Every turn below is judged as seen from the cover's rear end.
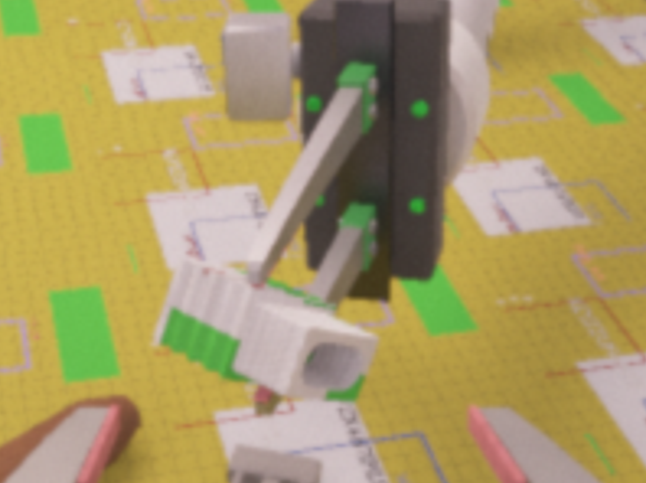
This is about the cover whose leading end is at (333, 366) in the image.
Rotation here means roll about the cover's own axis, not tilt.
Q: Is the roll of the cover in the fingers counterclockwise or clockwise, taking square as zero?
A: Counterclockwise

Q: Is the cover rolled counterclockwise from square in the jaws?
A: Yes

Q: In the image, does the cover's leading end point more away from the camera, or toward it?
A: Toward
